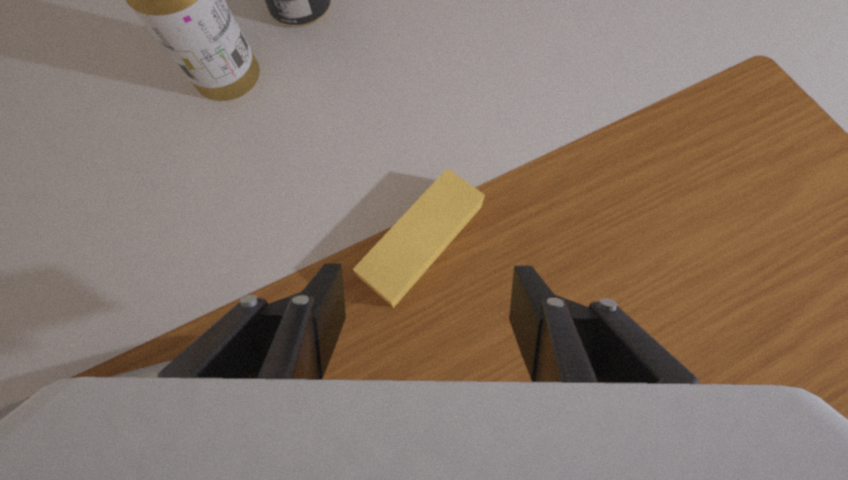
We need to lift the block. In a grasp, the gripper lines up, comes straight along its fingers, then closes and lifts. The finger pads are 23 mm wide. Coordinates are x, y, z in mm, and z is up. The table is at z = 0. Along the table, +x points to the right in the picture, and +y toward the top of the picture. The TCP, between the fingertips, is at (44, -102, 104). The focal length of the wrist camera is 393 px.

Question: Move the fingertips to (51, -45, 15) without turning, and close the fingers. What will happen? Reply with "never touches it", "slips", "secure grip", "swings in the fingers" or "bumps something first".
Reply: bumps something first
